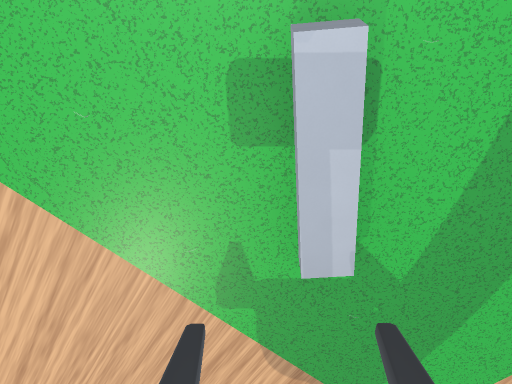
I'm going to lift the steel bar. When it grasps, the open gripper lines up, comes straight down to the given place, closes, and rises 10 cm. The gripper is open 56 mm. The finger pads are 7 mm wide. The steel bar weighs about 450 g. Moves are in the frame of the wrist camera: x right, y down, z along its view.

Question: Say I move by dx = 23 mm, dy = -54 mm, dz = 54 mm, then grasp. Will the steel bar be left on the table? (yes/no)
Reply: no

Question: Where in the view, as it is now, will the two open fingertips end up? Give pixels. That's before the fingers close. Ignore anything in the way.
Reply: [269, 171] and [390, 170]

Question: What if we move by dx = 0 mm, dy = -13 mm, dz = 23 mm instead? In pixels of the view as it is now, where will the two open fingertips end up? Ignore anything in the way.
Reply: [212, 274] and [357, 273]

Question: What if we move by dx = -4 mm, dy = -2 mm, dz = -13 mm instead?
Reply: [185, 336] and [373, 336]
